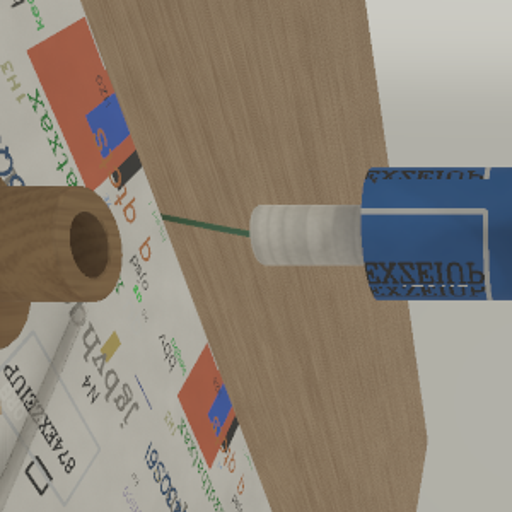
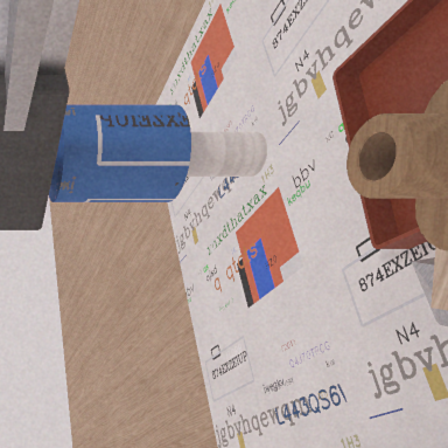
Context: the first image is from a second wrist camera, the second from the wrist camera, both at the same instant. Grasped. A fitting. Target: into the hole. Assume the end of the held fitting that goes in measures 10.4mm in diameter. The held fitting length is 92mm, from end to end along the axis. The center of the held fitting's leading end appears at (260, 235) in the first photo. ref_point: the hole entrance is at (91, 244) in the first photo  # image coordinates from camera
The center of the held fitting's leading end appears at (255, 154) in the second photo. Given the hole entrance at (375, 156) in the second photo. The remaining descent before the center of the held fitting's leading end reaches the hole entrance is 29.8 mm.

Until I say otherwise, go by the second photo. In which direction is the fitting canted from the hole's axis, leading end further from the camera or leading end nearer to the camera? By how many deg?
0 degrees
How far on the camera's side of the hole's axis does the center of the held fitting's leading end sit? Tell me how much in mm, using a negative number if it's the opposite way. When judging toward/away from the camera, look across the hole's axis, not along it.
1.6
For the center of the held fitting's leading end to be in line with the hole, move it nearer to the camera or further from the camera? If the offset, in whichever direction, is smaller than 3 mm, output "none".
none
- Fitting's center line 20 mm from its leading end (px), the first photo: (375, 235)
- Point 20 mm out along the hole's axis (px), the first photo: (205, 244)
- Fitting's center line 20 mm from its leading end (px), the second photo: (170, 154)
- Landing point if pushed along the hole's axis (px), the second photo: (381, 154)
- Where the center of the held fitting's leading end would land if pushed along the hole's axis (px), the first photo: (89, 235)
